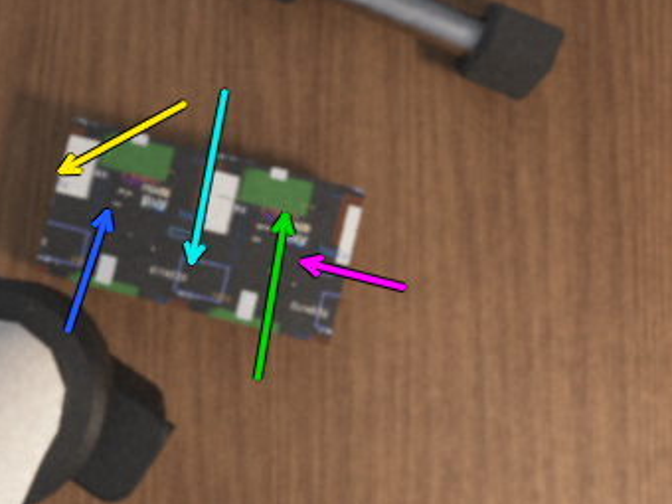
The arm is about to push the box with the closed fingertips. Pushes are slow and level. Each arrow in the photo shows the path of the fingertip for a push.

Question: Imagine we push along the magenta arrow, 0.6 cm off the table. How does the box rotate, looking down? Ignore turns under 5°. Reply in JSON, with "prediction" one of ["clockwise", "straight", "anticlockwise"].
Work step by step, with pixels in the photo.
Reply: The push goes from [402, 287] to [303, 262].
In the photo, it goes mostly left.
The center of mass is at [198, 233].
The push's line passes through the center of mass.
Pushing left, through the center of mass, slides it with almost no turn.
Answer: {"prediction": "straight"}
